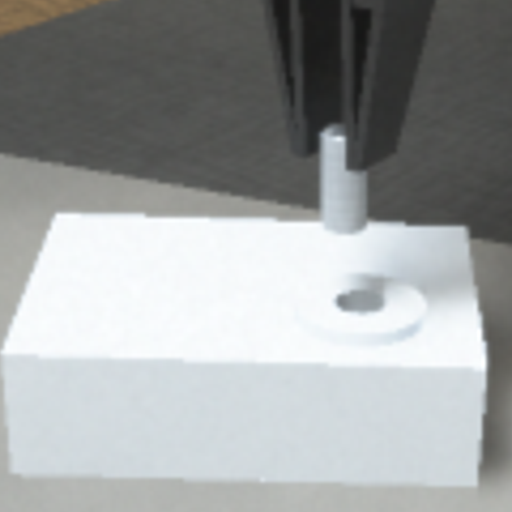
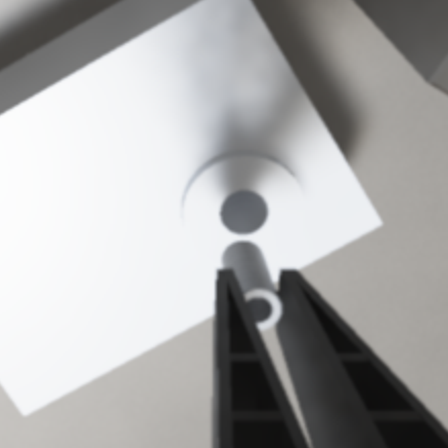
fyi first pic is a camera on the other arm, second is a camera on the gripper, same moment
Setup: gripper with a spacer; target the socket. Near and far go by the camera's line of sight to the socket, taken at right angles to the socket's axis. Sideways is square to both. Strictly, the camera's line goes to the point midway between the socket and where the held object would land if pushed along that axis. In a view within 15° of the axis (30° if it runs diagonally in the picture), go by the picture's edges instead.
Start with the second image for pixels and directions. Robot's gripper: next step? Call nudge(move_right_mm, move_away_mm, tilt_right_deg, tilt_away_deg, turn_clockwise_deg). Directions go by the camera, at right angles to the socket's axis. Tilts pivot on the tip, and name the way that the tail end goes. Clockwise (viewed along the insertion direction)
nudge(3.1, -0.4, 2, 2, 0)
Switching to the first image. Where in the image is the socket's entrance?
(360, 302)
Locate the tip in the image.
(344, 226)
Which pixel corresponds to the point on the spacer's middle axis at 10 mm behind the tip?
(345, 167)
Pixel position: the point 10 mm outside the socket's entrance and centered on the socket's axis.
(362, 247)
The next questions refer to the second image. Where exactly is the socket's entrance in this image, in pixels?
(244, 212)
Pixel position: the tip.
(242, 259)
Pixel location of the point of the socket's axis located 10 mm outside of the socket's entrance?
(255, 240)
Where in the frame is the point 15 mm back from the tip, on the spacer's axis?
(257, 307)
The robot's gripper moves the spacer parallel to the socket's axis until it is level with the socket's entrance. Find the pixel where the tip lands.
(228, 220)
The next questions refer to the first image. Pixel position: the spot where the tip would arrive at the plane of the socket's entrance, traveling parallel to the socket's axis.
(341, 301)
